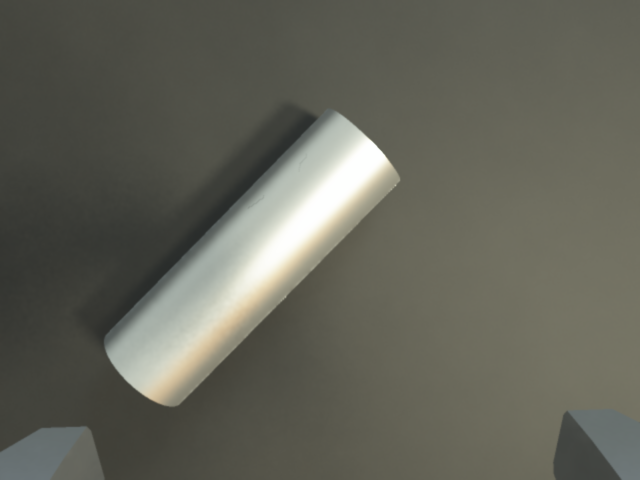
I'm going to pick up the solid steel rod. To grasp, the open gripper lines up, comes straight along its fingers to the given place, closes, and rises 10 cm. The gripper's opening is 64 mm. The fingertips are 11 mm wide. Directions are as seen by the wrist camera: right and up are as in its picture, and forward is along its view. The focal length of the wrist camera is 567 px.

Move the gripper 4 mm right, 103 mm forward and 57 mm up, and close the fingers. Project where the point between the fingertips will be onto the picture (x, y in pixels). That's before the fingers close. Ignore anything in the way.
(336, 151)

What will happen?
It slips out of the fingers as they lift.
